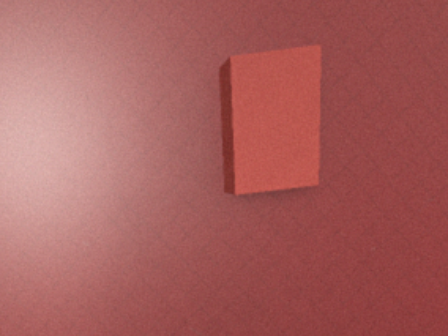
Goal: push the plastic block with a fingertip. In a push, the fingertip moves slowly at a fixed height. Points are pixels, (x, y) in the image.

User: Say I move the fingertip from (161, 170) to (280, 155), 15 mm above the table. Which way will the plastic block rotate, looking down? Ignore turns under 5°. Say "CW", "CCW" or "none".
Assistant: CCW
